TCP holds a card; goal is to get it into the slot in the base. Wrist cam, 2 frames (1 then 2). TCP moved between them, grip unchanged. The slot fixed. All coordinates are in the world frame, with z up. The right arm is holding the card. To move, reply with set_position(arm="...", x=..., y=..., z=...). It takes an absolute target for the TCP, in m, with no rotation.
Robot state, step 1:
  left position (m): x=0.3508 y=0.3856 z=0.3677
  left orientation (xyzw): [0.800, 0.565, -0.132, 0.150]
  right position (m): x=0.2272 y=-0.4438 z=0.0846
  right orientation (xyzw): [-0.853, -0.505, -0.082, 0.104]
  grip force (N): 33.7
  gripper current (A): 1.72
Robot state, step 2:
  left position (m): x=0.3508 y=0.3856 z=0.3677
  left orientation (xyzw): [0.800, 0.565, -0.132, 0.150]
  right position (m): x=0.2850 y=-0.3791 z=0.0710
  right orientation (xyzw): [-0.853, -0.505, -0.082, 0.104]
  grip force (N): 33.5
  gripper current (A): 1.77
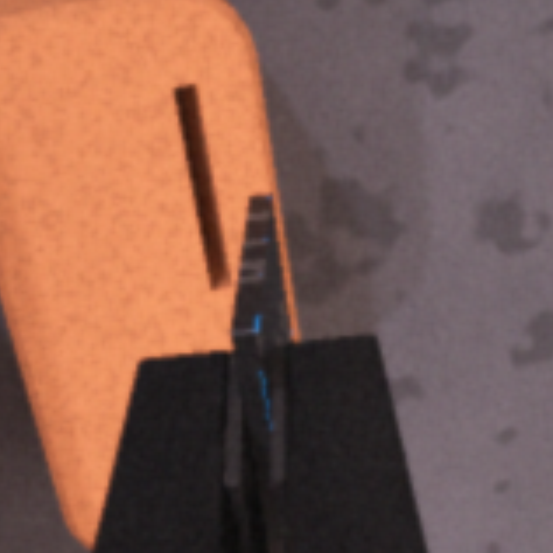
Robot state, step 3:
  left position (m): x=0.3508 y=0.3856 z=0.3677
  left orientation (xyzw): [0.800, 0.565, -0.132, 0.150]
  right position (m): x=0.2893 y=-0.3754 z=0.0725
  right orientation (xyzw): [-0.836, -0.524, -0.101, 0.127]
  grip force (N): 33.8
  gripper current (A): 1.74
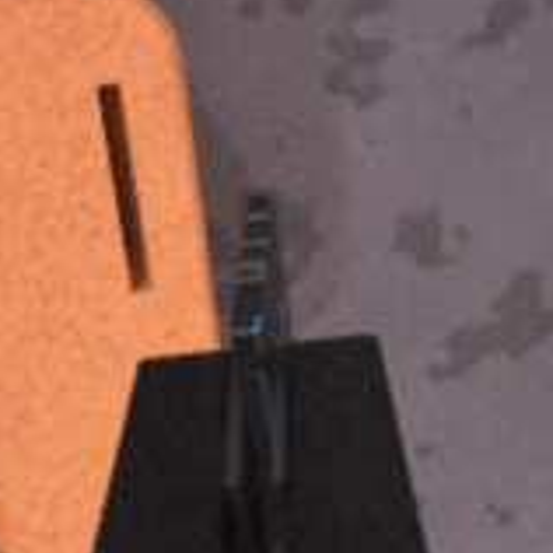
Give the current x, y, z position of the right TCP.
x=0.2893 y=-0.3754 z=0.0725
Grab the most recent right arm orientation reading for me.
[-0.836, -0.524, -0.101, 0.127]
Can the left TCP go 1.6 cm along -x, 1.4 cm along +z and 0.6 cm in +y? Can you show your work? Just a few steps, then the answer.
Now at x=0.3508 y=0.3856 z=0.3677
Move by x=-0.0160 y=0.0060 z=0.0140
x: 0.3508 - 0.0160 = 0.3348
y: 0.3856 + 0.0060 = 0.3916
z: 0.3677 + 0.0140 = 0.3817
So: set_position(arm="left", x=0.3348, y=0.3916, z=0.3817)
